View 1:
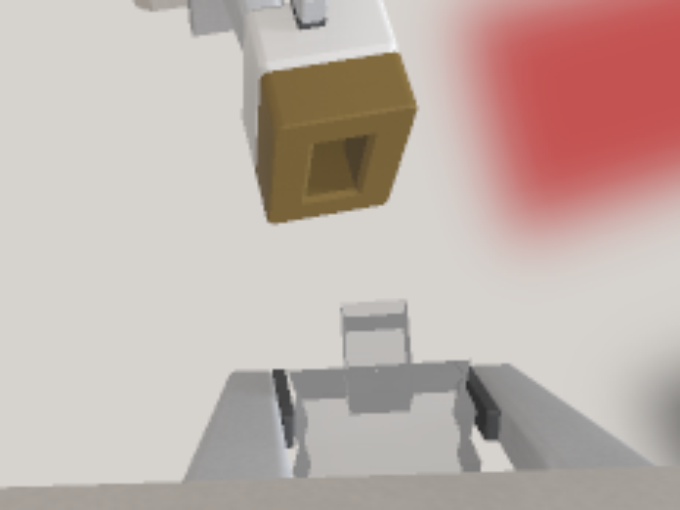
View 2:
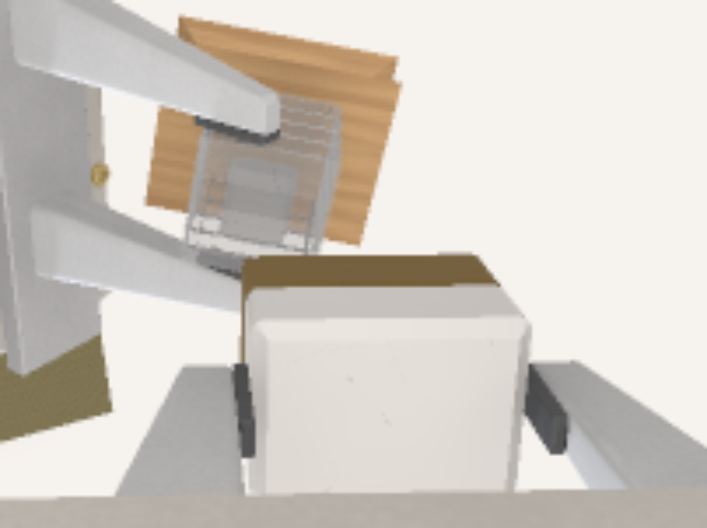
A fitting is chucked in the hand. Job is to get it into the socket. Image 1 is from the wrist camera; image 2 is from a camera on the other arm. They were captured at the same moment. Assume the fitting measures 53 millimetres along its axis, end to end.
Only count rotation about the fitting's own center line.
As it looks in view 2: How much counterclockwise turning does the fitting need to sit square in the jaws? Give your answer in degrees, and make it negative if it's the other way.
10
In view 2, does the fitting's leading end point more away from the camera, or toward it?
Toward
